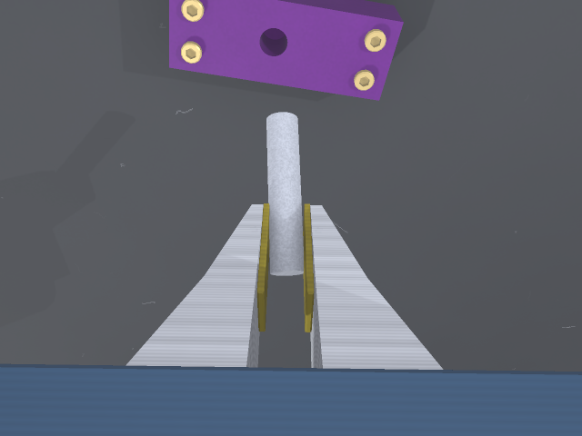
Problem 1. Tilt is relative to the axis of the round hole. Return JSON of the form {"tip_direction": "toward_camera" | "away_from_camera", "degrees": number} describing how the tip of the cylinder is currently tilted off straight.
{"tip_direction": "toward_camera", "degrees": 34}
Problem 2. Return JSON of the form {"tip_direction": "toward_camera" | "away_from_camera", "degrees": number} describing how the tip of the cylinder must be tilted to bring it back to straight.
{"tip_direction": "away_from_camera", "degrees": 34}
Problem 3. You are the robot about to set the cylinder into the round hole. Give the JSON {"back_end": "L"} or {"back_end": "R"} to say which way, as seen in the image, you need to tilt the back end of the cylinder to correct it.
{"back_end": "L"}
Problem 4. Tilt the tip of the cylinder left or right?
Right
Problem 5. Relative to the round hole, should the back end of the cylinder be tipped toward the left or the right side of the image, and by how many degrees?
Toward the left side, 5 degrees
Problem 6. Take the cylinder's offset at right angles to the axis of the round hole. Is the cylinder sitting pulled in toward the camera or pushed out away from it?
Pushed out away from the camera, 7 mm.
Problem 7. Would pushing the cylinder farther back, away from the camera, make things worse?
Yes
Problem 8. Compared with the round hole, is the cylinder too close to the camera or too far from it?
Too far
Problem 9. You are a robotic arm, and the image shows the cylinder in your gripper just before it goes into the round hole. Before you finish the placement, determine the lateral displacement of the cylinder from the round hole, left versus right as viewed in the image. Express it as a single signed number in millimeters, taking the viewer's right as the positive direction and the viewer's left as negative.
+3 mm
